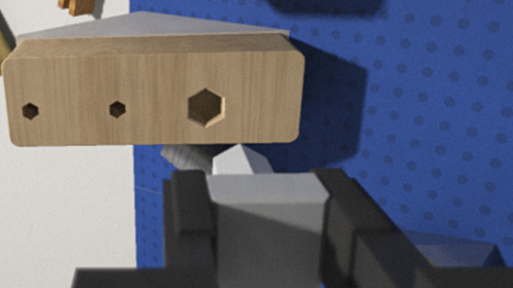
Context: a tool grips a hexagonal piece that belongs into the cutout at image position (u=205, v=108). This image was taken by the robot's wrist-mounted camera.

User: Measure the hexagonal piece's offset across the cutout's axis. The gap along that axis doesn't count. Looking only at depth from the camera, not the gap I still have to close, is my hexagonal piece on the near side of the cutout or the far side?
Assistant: It's on the near side.
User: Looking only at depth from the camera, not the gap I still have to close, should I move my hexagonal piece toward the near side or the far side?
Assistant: Toward the far side.
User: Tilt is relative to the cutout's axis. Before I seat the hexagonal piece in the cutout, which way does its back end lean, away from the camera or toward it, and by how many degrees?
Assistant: Toward the camera, by 4 degrees.
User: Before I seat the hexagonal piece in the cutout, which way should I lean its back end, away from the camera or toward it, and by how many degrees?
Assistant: Away from the camera, by 4 degrees.
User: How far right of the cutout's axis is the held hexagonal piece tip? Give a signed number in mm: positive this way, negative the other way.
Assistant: +3.7
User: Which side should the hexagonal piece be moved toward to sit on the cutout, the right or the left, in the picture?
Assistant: left
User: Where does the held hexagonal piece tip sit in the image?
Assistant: (238, 171)
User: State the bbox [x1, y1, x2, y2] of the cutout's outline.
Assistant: [189, 90, 223, 125]
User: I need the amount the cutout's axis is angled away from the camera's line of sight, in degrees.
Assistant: 19 degrees
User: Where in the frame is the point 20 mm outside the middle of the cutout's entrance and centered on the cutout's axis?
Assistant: (210, 126)
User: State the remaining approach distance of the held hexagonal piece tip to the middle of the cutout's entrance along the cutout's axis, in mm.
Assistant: 88.6 mm
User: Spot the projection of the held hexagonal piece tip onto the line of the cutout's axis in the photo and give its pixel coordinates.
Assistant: (237, 223)
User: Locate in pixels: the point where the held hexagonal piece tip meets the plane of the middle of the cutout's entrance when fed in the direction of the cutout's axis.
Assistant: (206, 72)
